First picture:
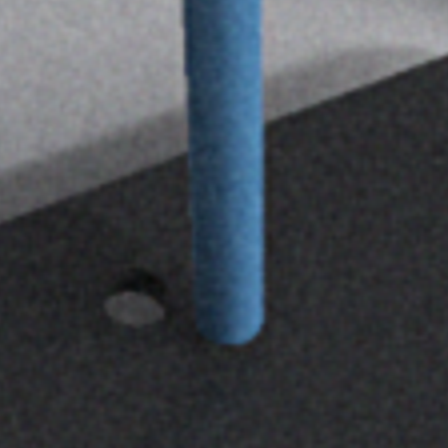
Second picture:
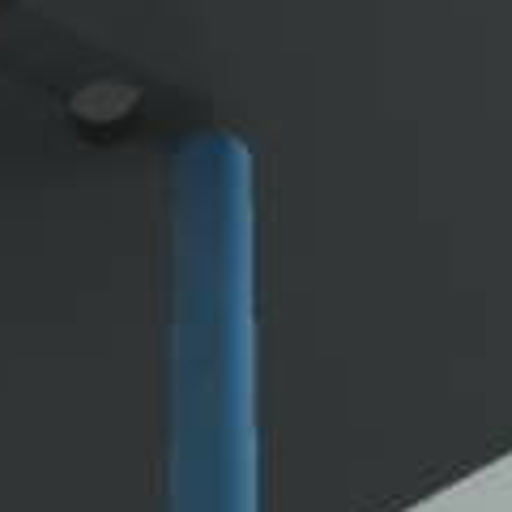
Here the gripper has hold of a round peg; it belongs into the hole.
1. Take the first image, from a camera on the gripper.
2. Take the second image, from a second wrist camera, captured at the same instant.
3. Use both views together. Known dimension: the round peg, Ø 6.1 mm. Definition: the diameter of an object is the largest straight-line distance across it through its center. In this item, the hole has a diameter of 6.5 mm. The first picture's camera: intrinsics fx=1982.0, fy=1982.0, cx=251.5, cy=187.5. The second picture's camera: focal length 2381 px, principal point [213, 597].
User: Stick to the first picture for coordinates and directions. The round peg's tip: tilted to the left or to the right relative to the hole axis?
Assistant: Right

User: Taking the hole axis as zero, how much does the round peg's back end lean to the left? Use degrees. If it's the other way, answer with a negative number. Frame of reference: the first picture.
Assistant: 8

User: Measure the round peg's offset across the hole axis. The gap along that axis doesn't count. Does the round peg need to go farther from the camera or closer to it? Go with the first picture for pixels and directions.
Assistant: Farther from the camera, by 3 mm.

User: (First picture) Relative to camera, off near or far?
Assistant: Near
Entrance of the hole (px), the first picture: [135, 296]
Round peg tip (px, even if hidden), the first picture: [228, 321]
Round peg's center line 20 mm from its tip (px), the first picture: [225, 180]
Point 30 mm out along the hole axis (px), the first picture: [168, 80]
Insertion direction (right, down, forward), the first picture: [-0.13, 0.63, 0.77]
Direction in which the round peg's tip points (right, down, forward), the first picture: [0.00, 0.64, 0.77]
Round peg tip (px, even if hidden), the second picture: [213, 157]
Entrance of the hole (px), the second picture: [107, 114]
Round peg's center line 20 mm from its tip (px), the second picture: [213, 307]
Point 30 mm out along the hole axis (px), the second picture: [150, 343]
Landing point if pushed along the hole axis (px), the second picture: [209, 141]
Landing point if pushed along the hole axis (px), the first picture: [225, 336]

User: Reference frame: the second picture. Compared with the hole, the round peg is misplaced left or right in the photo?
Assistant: Right
